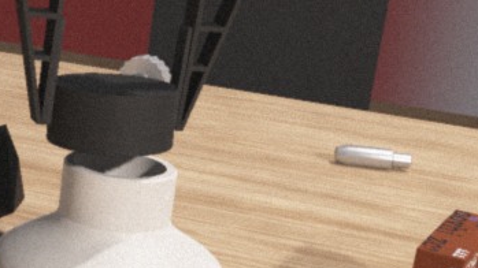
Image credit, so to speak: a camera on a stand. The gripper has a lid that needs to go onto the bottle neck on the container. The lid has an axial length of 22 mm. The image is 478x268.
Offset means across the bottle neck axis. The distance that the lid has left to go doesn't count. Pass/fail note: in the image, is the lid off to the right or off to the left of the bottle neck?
Off to the left

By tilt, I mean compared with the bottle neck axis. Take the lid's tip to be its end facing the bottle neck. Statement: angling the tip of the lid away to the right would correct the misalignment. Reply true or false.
false
